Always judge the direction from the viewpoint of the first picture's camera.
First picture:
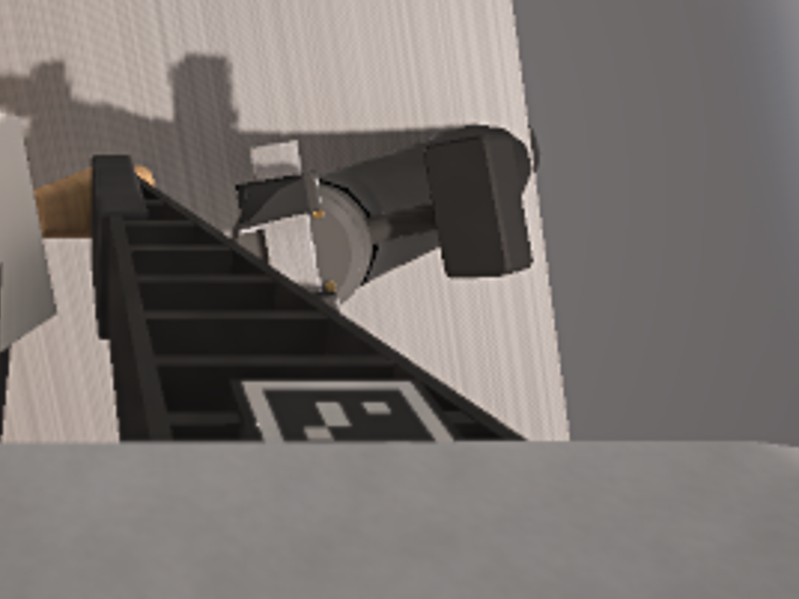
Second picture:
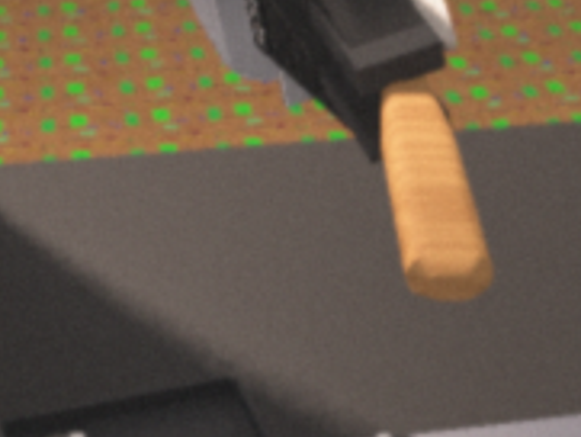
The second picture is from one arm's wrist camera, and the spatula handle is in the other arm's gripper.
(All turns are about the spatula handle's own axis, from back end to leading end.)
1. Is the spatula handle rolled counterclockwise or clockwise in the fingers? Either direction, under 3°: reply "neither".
counterclockwise
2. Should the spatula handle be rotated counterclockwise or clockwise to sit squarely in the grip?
clockwise
